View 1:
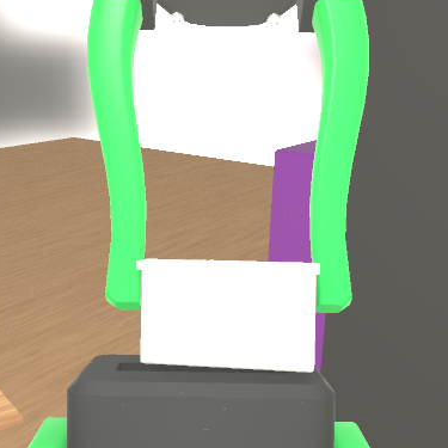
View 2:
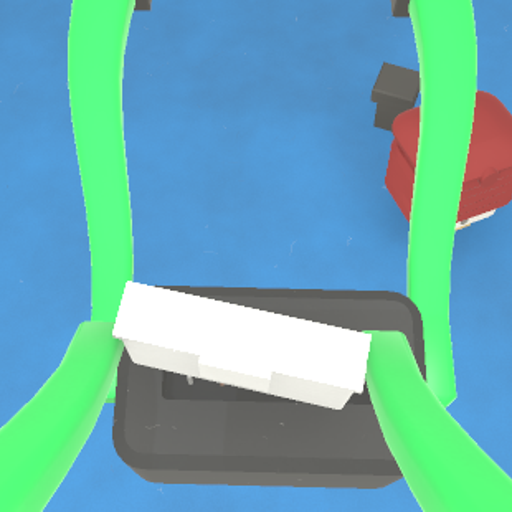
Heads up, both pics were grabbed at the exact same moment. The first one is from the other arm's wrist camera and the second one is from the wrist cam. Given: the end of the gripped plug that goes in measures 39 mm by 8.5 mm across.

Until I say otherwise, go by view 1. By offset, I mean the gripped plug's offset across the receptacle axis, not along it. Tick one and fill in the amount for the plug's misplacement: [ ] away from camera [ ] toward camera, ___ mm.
Toward camera, 1.9 mm

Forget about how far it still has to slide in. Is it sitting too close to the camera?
Yes

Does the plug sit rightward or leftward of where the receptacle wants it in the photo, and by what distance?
Rightward, 5.6 mm

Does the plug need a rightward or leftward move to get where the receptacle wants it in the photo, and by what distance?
Leftward, 5.6 mm
